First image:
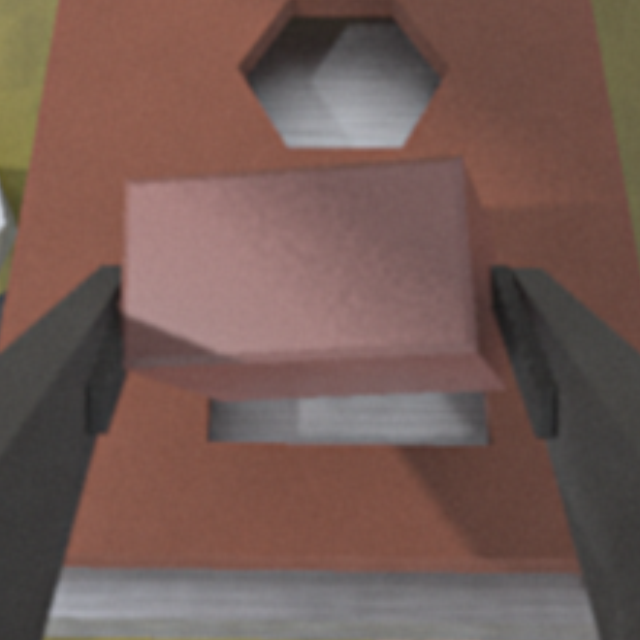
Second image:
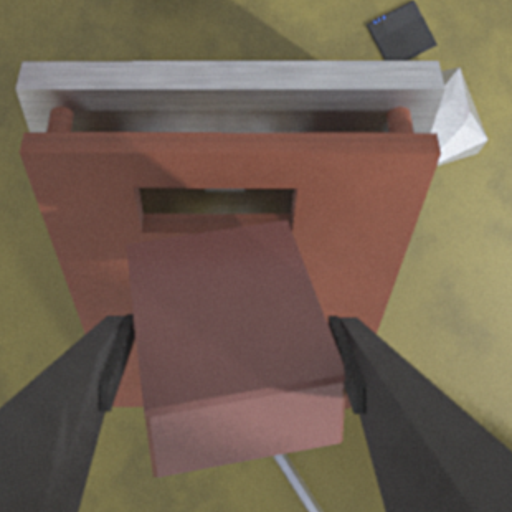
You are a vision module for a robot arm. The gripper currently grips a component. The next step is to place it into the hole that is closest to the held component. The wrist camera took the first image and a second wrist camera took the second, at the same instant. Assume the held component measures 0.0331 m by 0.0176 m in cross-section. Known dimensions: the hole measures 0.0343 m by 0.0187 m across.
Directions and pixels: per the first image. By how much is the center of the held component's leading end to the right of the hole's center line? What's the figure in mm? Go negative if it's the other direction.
1.2
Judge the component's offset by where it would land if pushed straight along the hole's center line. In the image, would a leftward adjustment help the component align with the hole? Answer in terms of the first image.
Yes
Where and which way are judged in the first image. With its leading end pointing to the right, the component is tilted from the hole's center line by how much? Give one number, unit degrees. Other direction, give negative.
10
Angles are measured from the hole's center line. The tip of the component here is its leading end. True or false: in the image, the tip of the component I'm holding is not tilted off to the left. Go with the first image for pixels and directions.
True
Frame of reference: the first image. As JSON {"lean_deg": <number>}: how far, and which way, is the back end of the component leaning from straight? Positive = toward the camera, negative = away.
{"lean_deg": 19}
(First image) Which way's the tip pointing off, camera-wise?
Away from the camera.
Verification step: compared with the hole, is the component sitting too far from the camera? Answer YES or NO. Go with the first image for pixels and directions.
YES
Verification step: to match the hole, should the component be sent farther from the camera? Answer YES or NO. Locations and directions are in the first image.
NO
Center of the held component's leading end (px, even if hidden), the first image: (360, 317)
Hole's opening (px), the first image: (348, 367)
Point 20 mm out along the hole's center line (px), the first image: (350, 289)
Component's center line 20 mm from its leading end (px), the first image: (329, 291)
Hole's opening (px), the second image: (216, 211)
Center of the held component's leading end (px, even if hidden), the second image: (209, 261)
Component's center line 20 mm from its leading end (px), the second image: (226, 336)
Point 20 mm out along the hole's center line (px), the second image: (214, 298)
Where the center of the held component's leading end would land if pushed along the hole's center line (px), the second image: (210, 213)
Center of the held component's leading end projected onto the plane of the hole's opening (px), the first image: (358, 359)
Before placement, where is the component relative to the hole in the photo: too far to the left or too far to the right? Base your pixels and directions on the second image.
It's too far to the left.
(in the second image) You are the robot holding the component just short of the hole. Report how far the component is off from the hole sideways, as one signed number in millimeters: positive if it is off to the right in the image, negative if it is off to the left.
-1.3 mm
